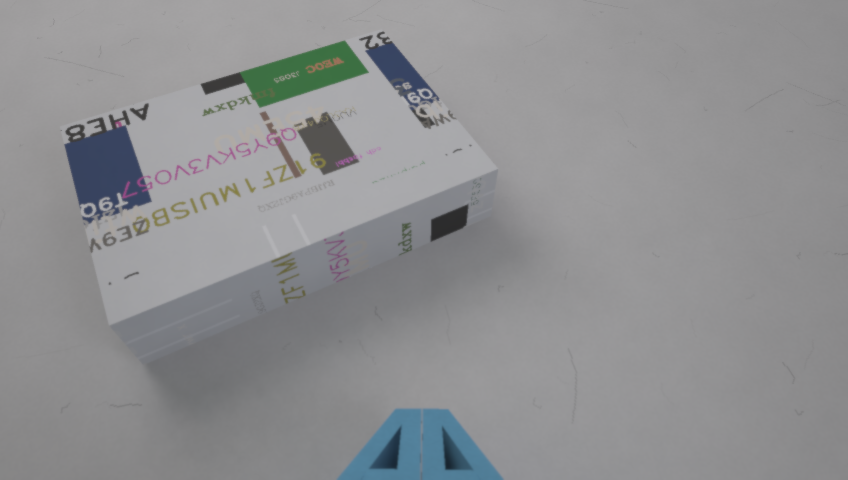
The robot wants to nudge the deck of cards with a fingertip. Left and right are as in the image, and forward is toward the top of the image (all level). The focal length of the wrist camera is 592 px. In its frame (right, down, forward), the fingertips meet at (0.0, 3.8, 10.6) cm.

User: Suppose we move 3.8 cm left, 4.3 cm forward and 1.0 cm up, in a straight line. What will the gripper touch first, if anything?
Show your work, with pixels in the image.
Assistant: Path of the gripper's tip: (421, 454) to (240, 227)
Height above the table: 0.7 cm to 1.7 cm
After 4.3 cm, a finger hits the deck of cards at (258, 265).
Answer: The deck of cards
